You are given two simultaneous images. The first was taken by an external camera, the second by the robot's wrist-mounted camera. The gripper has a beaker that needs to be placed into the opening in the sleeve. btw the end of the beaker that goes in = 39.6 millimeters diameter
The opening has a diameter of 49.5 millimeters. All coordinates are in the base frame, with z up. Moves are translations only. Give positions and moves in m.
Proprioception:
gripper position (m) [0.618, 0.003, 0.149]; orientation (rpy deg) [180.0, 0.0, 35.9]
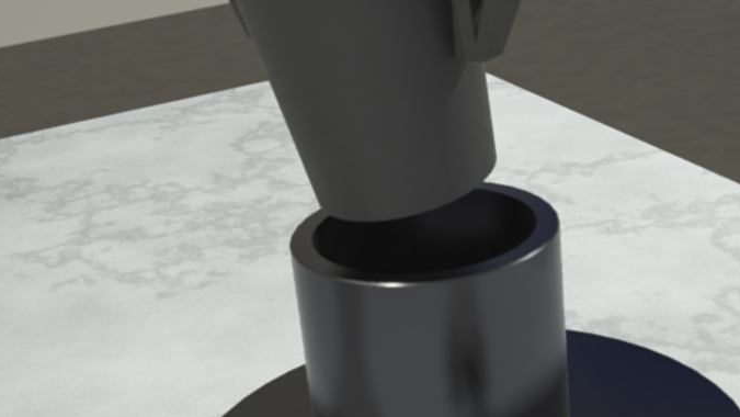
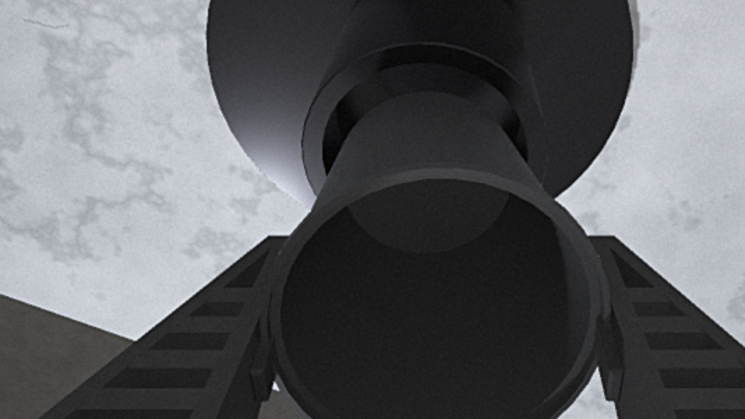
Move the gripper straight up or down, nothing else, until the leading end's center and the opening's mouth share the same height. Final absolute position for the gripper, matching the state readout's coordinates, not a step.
[0.618, 0.003, 0.136]
